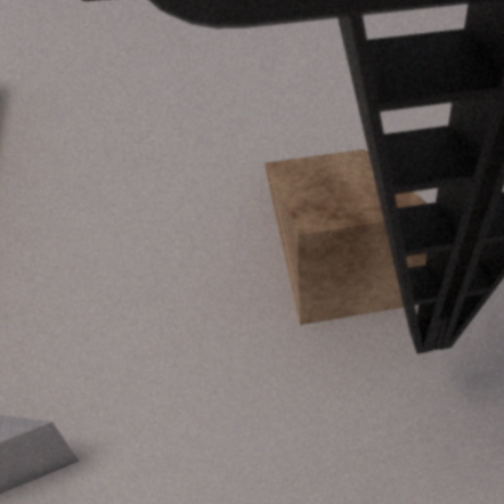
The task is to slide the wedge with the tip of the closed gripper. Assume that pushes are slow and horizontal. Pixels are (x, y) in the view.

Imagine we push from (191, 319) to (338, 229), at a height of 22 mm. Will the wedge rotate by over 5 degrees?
Yes.
